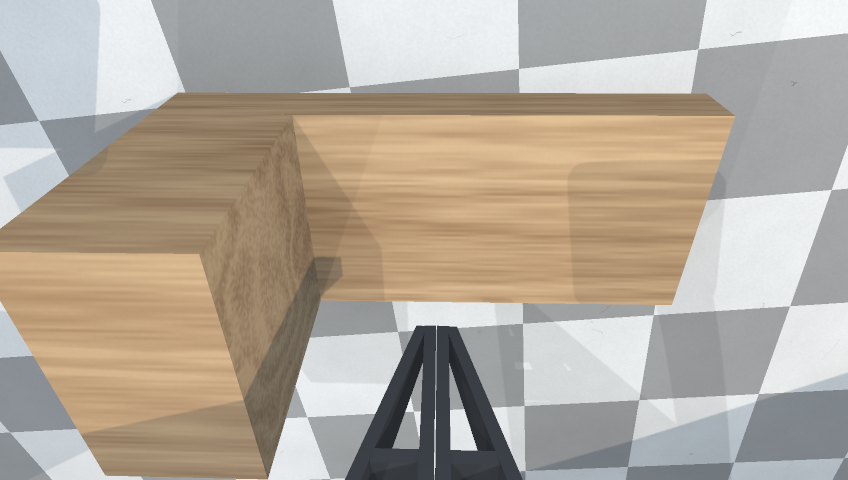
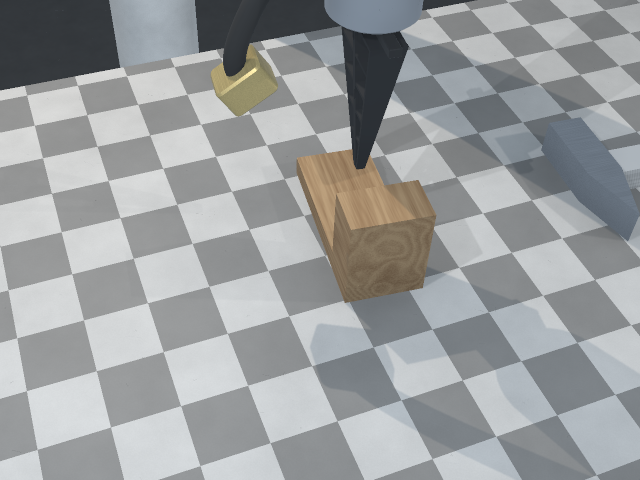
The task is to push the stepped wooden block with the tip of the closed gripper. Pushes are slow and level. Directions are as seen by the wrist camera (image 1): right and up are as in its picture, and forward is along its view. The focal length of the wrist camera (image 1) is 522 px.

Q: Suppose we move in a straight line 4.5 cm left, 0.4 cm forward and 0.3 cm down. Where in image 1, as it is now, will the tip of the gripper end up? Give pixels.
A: [215, 349]

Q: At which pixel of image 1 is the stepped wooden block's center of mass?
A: [340, 237]

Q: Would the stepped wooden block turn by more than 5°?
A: No

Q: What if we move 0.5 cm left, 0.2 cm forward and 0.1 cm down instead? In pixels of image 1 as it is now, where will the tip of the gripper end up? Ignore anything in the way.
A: [409, 343]

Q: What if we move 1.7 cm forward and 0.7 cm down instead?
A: [434, 353]
